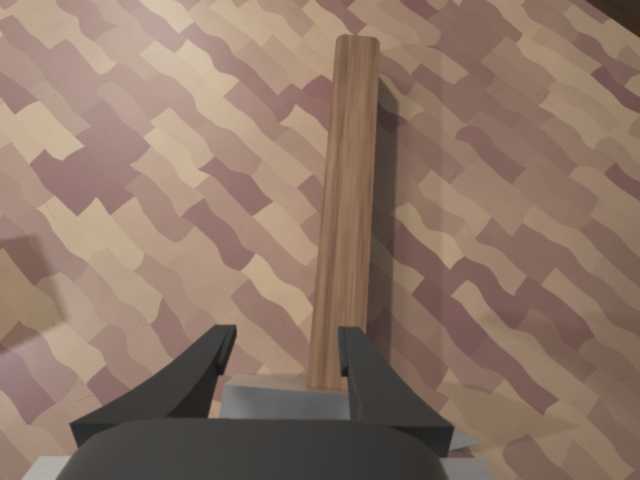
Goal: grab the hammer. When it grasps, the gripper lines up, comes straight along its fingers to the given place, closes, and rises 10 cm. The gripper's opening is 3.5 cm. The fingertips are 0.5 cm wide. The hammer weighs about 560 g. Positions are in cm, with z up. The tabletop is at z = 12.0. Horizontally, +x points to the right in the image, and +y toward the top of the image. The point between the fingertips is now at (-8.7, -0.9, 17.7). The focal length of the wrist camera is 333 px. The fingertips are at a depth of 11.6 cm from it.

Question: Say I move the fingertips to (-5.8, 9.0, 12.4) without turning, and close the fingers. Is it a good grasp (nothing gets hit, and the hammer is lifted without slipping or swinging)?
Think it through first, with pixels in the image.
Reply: Open fingertips: (318, 145) and (379, 147)
Their height above the table: 0.4 cm
Way in: clear.
The fingers overlap it by 2.2 cm from their tips.
Width at the pads: 2.5 cm
Once gripped, the pads press on it head-on.
Weight: about 560 g
Center of mass: (325, 392)
That's more twist than the pads can resist.
Answer: No.

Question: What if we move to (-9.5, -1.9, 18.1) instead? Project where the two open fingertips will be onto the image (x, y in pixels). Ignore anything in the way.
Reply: (209, 359) and (316, 360)

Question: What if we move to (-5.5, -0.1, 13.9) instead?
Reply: (326, 308) and (400, 309)

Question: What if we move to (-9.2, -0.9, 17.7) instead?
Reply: (224, 329) and (324, 330)

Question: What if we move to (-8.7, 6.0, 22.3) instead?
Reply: (212, 59) and (347, 63)
